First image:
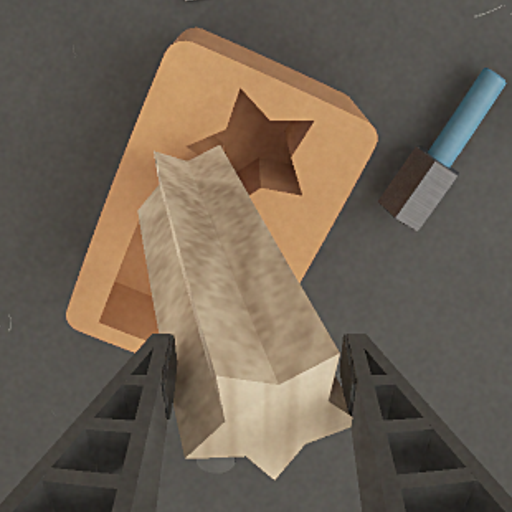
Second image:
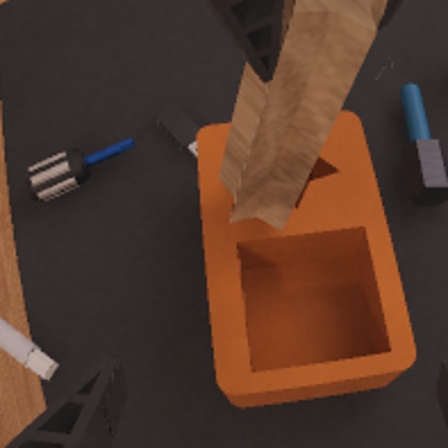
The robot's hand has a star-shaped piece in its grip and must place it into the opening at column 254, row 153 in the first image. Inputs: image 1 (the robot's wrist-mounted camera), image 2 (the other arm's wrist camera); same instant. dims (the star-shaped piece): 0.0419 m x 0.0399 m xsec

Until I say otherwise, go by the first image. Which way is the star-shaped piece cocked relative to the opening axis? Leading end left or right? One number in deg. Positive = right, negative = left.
-13

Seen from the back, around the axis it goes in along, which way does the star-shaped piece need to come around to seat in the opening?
Clockwise

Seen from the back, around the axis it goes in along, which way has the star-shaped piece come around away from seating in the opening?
Counterclockwise

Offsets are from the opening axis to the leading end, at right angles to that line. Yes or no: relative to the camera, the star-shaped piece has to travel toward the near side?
Yes

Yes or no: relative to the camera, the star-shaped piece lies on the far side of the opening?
Yes

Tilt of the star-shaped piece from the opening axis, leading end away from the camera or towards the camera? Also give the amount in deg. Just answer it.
Towards, 2 degrees

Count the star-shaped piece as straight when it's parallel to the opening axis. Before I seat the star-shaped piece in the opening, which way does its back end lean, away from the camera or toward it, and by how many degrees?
Away from the camera, by 2 degrees.
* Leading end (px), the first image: [188, 189]
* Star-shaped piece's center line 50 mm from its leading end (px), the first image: [212, 254]
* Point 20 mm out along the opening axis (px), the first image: [255, 170]
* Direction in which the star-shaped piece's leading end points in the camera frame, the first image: [-0.26, -0.40, 0.88]
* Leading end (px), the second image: [258, 195]
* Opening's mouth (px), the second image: [289, 163]
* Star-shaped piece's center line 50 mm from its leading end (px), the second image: [281, 131]
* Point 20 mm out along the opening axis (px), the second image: [290, 141]
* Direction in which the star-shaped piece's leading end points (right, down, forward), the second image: [-0.23, 0.50, 0.84]
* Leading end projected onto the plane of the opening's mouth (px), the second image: [259, 203]
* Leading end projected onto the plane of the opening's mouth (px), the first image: [190, 182]

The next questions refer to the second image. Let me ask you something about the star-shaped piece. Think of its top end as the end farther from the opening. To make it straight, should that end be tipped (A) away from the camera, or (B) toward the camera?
B

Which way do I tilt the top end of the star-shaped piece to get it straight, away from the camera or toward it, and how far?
Toward the camera, 4 degrees
